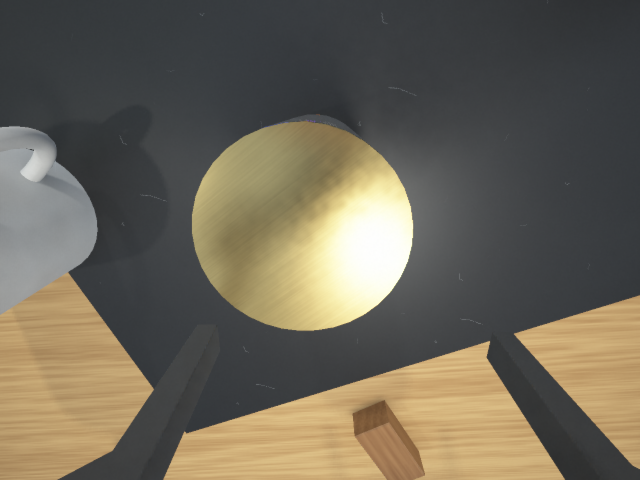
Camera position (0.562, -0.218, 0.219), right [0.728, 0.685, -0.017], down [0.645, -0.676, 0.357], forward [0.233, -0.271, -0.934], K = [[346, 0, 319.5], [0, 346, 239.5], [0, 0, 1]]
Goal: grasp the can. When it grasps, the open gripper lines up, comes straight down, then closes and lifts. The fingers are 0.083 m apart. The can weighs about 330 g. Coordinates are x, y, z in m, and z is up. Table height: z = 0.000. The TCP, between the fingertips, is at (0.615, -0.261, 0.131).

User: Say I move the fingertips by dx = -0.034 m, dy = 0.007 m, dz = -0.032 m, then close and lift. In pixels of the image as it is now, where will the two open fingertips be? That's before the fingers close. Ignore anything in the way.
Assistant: (183, 219) and (409, 224)

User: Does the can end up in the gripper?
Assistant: Yes
